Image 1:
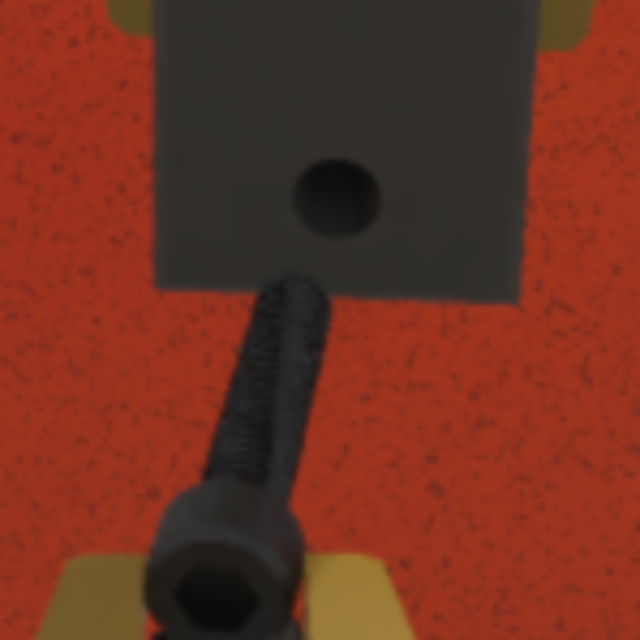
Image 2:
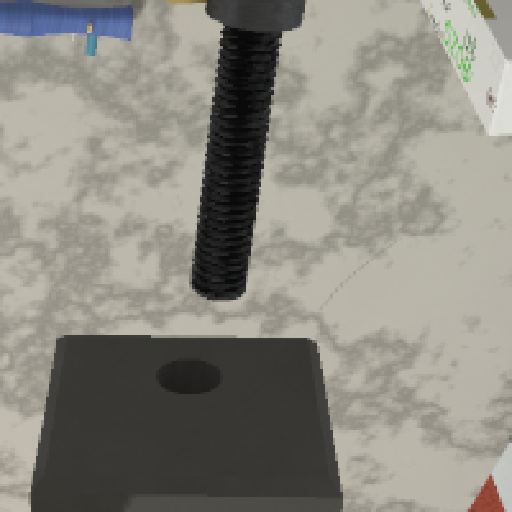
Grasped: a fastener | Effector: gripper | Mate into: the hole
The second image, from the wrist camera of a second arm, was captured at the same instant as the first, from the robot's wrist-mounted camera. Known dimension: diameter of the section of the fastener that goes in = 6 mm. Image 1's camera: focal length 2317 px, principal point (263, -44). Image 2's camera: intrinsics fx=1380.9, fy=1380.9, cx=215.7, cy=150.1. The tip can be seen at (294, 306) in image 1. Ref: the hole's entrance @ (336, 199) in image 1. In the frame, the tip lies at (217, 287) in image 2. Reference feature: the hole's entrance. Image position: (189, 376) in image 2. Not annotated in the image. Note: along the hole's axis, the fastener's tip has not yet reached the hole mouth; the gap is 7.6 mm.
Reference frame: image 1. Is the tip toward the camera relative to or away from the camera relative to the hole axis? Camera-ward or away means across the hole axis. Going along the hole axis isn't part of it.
Away

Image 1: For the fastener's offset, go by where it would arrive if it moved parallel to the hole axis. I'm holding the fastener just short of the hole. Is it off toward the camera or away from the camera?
It's off away from the camera.

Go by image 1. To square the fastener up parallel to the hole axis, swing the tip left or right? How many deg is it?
Left, 5 degrees

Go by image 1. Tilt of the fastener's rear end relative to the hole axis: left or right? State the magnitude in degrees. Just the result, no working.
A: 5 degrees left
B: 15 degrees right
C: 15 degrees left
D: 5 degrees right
A

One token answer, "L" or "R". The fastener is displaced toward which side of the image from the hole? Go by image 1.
L

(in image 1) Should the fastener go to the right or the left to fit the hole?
It should go to the right.

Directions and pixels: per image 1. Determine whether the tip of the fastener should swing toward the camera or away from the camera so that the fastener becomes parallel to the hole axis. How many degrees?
Toward, 1 degree
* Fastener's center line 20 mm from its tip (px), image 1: (254, 457)
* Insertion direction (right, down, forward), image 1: [0.05, -0.38, 0.92]
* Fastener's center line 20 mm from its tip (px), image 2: (241, 109)
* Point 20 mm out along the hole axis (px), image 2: (193, 197)
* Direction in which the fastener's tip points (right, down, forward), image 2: [-0.12, 0.91, 0.40]
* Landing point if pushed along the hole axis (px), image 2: (215, 352)
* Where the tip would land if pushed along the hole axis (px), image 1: (298, 254)

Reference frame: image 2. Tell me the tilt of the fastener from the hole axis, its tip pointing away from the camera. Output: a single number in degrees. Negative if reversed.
1
